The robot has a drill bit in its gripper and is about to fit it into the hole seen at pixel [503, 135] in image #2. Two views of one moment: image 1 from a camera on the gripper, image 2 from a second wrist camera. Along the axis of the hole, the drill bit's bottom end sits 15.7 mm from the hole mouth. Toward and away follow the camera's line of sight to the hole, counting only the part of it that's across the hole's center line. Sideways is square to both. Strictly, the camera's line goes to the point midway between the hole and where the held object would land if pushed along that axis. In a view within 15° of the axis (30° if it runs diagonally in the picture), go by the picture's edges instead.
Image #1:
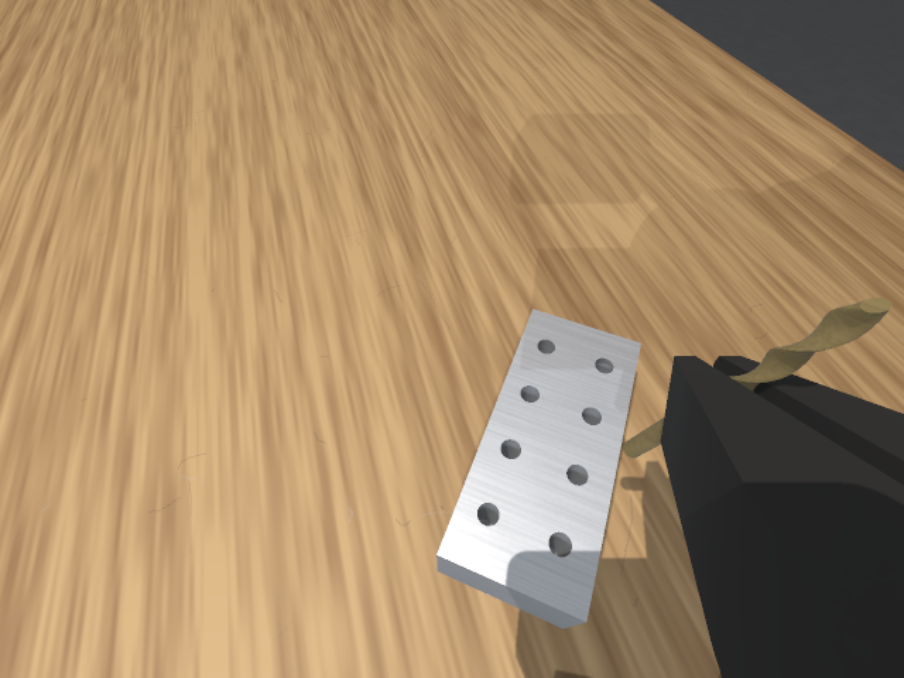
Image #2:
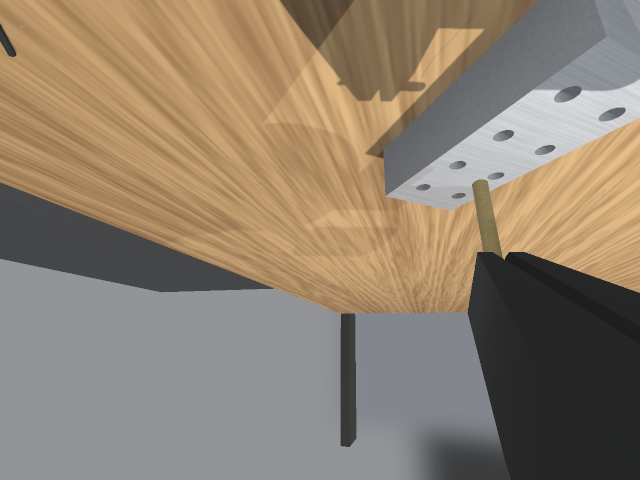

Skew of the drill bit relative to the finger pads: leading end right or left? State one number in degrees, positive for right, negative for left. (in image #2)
4
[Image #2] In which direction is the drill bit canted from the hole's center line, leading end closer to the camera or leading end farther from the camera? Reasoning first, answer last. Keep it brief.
Leading end at (479, 182)
20 mm back along its center line: (491, 244)
If it were straight, that would be at (489, 248)
The difference has a component of 3.0 px closer to the camera
At about 1.03 px/mm, that's 3.0 / 1.03 = 2.9 mm
Its tail end leans asin(2.9 / 20) = 8° that way, so its leading end points farther from the camera
Answer: Farther
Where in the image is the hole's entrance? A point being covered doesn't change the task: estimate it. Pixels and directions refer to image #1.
(577, 474)
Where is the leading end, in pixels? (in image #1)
(630, 449)
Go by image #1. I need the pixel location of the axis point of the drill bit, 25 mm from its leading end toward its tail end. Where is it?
(686, 416)
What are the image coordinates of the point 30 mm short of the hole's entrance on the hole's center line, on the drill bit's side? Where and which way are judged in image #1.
(612, 426)
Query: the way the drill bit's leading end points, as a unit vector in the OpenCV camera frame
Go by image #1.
[-0.07, 0.46, 0.88]
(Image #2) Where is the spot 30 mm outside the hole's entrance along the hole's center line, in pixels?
(520, 228)
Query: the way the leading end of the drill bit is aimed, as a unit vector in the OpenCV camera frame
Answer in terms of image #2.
[0.07, -0.90, 0.44]
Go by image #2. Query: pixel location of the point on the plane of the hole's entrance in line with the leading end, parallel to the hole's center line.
(472, 136)
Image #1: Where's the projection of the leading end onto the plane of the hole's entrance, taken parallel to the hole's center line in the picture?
(610, 472)
